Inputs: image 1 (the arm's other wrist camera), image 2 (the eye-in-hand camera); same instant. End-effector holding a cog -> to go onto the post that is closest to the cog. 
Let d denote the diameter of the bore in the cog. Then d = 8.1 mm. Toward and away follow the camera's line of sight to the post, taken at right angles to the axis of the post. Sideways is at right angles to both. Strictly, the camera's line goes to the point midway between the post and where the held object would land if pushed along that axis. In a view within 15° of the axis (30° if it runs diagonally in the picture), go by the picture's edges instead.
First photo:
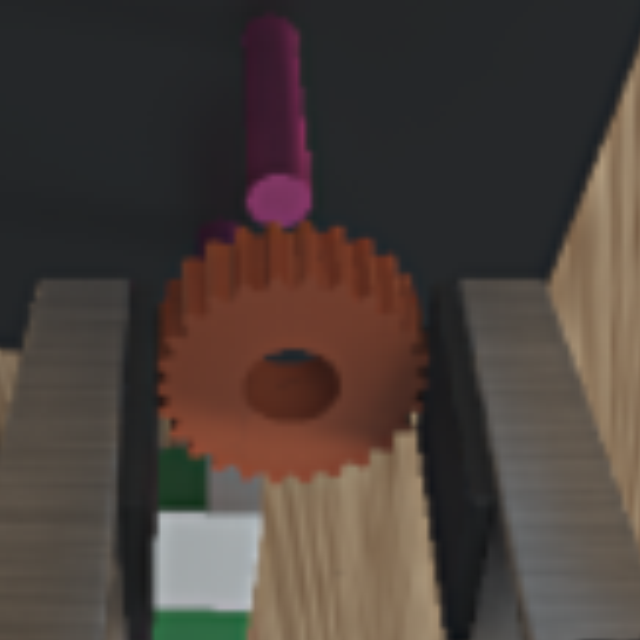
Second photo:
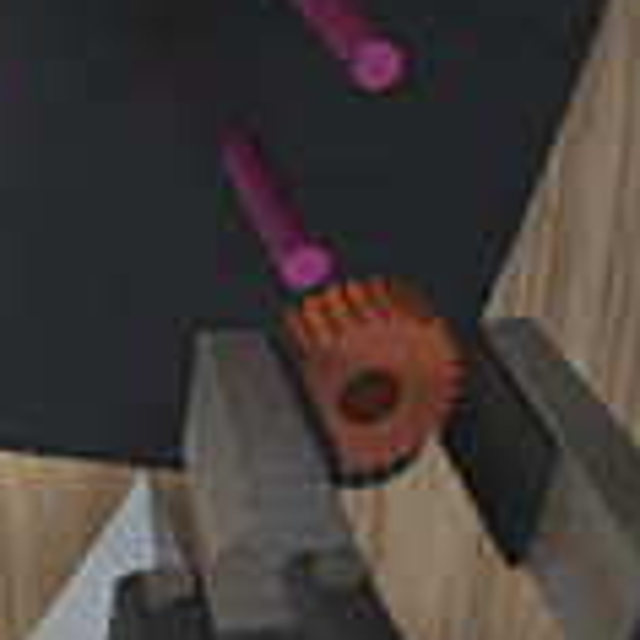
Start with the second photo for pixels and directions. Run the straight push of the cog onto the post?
Yes. It's lined up and straight, so guide it straight on.
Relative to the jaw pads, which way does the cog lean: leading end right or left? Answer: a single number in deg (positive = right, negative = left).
0
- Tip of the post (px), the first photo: (279, 201)
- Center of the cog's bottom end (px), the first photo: (288, 328)
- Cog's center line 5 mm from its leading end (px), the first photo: (290, 365)
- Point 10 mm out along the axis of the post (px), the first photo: (283, 261)
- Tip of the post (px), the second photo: (305, 267)
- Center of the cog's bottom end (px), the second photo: (351, 359)
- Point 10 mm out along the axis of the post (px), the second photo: (327, 308)
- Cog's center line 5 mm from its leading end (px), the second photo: (363, 383)
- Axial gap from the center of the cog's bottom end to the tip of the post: 21 mm
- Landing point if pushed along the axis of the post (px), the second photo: (304, 271)
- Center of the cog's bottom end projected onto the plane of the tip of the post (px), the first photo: (280, 196)
